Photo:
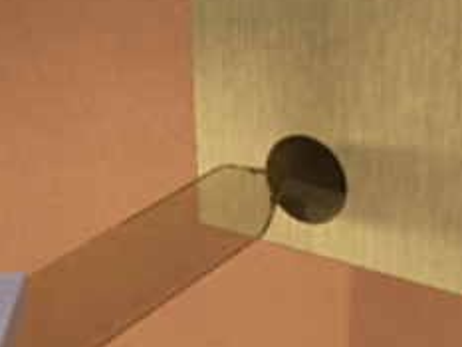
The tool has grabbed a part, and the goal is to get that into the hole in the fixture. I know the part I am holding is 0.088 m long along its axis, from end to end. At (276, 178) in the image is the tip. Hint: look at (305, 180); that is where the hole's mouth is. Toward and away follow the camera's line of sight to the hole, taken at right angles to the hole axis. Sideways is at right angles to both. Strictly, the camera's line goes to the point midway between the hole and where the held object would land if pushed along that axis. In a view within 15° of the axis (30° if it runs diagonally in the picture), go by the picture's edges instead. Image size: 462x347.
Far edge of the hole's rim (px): (274, 199)
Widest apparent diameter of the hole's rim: 96 px
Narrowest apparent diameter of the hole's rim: 75 px
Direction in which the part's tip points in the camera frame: [0.56, -0.44, 0.70]
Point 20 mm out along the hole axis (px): (248, 217)
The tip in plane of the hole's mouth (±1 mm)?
No
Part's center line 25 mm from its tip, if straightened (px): (200, 226)
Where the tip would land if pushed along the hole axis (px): (283, 174)
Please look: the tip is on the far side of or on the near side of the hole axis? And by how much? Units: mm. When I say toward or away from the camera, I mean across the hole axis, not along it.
3.7 mm to the far side
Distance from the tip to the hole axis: 4.9 mm
